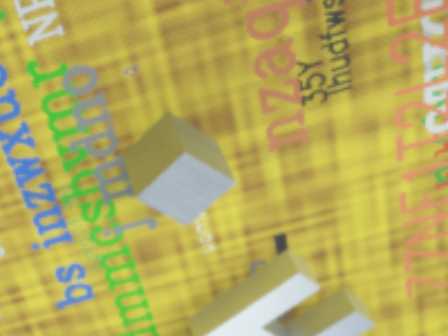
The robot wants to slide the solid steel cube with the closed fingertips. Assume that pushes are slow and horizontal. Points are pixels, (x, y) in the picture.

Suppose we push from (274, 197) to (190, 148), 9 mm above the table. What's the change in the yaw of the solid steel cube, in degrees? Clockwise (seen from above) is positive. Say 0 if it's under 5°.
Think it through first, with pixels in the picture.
In the picture, it goes mostly left.
The center of mass is at (177, 168). Projected to the push's height, it's at (175, 164).
The push's line passes above the center of mass.
Pushing left, above the center of mass, turns it counterclockwise.
Answer: -46
